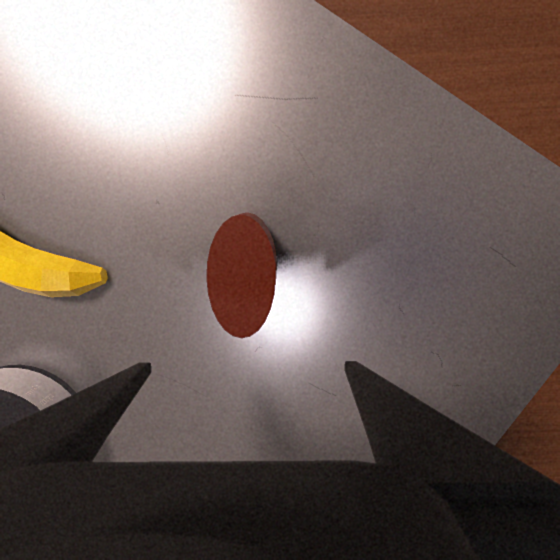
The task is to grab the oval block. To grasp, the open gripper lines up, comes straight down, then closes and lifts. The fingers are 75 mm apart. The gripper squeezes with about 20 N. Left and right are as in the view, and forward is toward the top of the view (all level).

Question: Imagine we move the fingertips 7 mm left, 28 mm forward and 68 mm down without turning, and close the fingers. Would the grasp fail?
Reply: No

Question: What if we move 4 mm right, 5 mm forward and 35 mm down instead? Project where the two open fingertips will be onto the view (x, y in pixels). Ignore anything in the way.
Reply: (182, 327) and (341, 326)

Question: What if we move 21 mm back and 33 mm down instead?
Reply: (175, 381) and (332, 380)
